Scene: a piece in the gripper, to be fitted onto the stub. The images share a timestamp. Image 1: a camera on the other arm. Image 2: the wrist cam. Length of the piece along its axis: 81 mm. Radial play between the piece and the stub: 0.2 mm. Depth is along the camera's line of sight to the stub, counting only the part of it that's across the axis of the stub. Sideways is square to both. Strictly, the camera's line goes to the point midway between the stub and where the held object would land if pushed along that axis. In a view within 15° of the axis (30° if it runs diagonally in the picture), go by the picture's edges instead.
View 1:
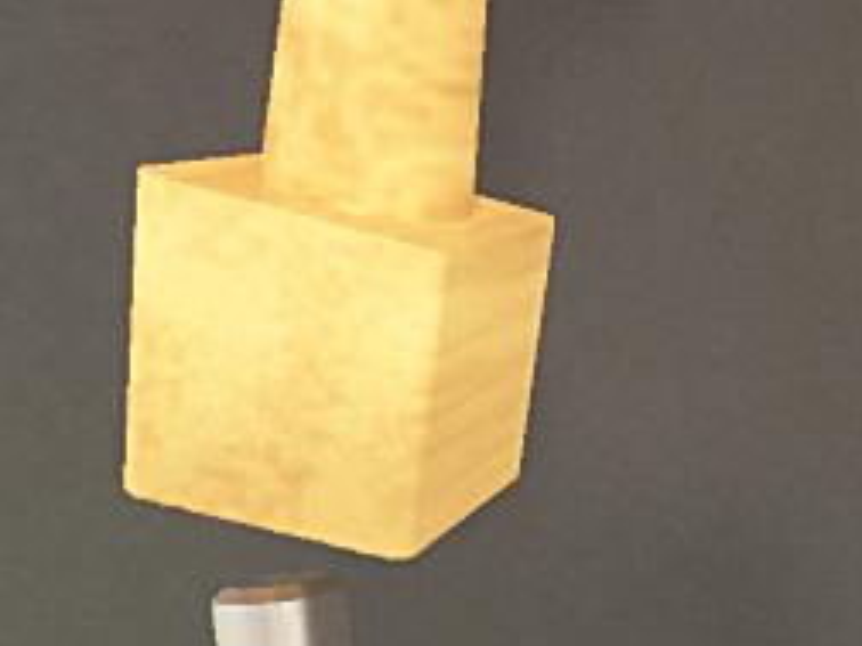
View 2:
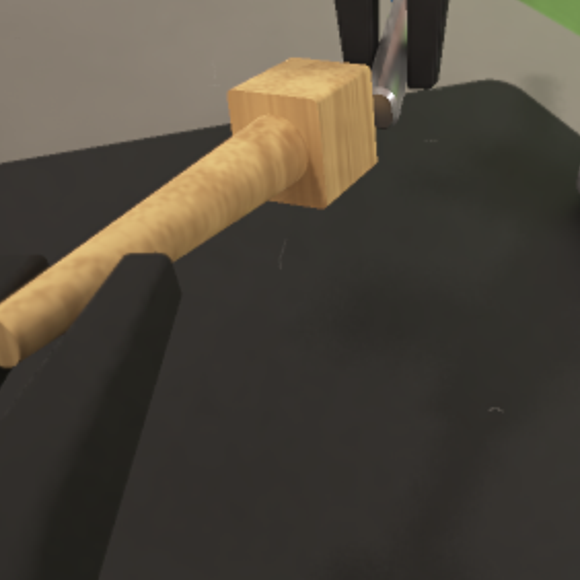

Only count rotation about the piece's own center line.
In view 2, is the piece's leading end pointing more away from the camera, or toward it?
away
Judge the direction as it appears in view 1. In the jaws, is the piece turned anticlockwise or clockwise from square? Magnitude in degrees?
2 deg clockwise
